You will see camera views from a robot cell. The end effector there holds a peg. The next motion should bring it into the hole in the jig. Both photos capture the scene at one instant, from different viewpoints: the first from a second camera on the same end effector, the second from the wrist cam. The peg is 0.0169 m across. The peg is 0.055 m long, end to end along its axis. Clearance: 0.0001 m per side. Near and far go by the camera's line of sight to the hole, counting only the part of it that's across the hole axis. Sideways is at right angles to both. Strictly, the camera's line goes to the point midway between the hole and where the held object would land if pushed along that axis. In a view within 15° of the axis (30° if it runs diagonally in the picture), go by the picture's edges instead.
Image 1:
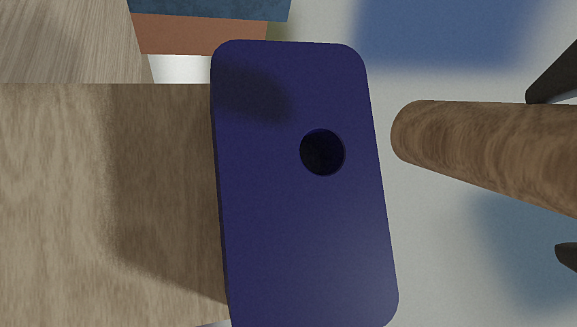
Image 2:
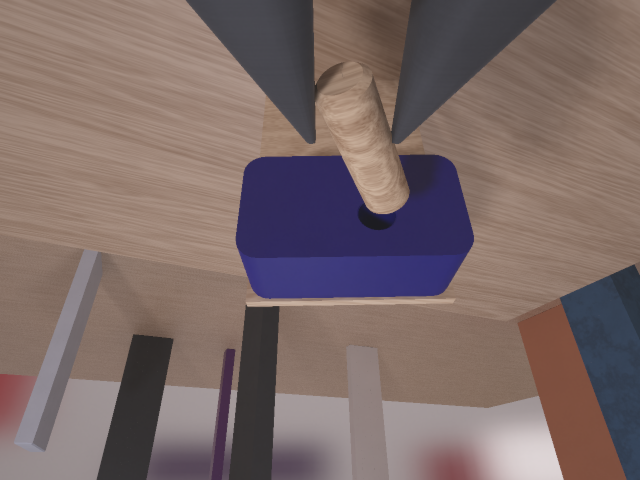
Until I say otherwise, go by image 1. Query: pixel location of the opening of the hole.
(322, 151)
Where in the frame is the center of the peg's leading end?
(412, 131)
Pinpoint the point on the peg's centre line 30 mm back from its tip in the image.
(528, 152)
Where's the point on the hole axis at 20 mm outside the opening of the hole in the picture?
(348, 139)
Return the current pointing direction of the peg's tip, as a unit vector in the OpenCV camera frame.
[-0.29, -0.23, 0.93]
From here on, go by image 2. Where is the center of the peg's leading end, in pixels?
(387, 198)
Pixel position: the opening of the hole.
(377, 213)
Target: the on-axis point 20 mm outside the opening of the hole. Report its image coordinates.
(382, 185)
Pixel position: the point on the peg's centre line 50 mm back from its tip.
(345, 92)
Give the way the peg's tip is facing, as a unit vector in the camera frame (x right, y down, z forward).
[0.36, 0.50, 0.79]
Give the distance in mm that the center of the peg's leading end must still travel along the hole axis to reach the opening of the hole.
30 mm
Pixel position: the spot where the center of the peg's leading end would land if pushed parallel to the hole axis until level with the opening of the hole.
(378, 240)
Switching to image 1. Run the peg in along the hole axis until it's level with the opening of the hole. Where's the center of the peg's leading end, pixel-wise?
(358, 150)
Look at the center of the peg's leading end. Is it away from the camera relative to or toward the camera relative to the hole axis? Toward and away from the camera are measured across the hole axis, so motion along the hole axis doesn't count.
away
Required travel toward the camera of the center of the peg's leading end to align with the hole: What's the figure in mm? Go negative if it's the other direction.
14
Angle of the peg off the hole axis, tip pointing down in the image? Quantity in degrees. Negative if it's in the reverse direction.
-20
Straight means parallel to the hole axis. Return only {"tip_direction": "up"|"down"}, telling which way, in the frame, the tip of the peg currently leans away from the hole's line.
{"tip_direction": "up"}
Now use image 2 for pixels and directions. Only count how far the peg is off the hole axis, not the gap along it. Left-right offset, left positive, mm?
-3 mm
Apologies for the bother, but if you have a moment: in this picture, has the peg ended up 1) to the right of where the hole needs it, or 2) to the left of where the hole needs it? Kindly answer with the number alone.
1
